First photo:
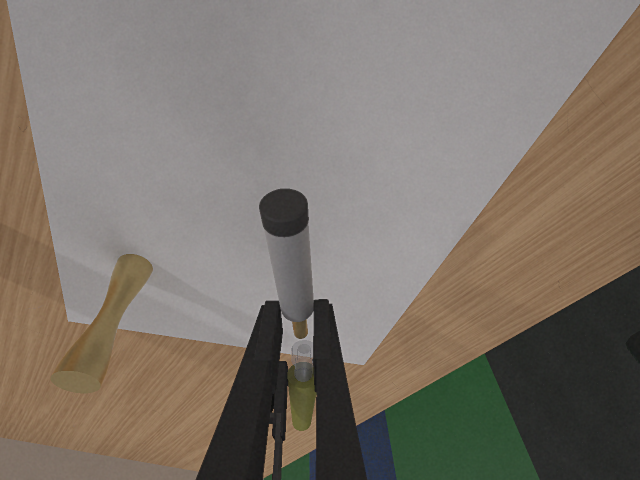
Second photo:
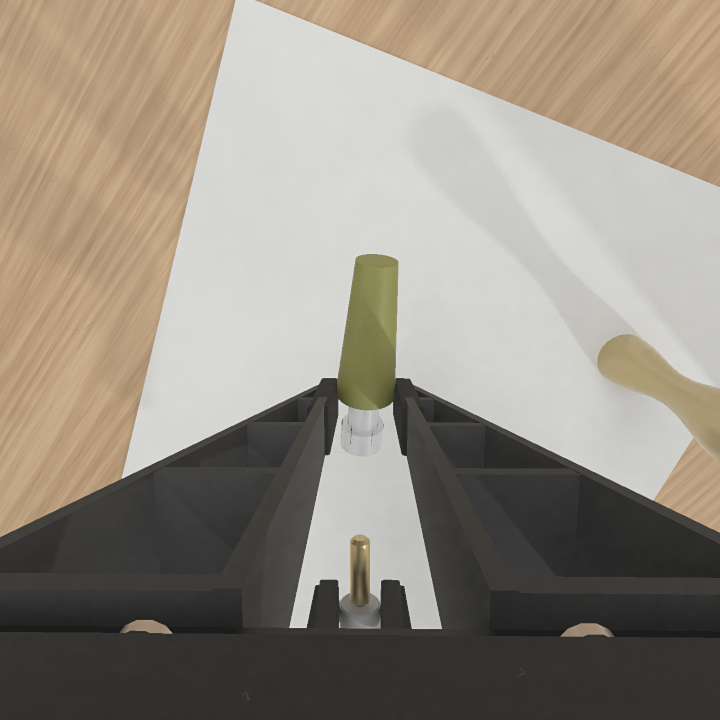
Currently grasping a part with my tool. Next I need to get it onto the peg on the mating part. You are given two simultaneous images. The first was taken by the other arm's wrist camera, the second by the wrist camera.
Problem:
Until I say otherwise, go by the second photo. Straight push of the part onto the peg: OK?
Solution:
Not yet. Tilt the part's rear end 4° left and 21° to the far side, pivoting on its leading end. Shift the part 6.2 mm to the near side. Then slide it straight on.
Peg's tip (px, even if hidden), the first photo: (301, 333)
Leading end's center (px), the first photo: (304, 348)
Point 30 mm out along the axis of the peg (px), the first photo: (304, 358)
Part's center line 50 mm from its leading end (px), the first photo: (302, 406)
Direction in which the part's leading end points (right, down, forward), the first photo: [0.05, -0.88, -0.48]
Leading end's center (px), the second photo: (360, 443)
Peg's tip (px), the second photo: (359, 537)
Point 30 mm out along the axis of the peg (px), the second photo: (359, 454)
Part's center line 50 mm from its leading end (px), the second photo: (372, 312)
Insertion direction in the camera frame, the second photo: [0.00, 0.99, 0.15]
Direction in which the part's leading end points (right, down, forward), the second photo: [-0.07, 0.87, 0.49]
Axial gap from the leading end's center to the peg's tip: 31.8 mm
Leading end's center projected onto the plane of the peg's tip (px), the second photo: (360, 528)
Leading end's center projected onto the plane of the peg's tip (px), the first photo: (300, 321)
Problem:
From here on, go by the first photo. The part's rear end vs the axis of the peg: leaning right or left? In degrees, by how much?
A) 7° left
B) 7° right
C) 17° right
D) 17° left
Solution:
A
